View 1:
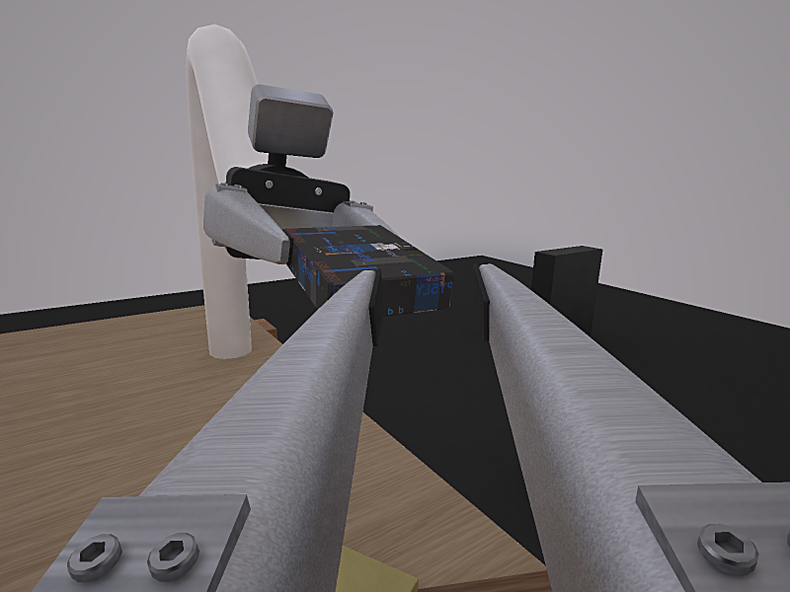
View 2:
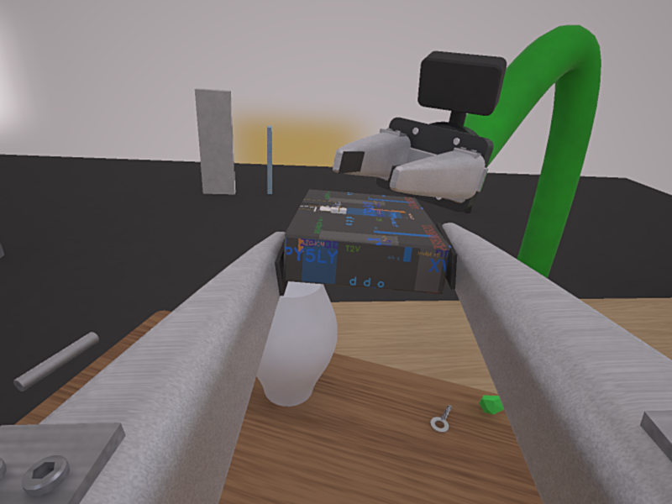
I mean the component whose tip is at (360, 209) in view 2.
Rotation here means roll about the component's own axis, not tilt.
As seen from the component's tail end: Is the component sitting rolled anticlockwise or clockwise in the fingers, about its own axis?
clockwise
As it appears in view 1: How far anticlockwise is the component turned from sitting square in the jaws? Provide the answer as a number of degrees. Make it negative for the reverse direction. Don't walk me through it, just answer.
8
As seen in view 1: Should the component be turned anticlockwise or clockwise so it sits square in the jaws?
clockwise
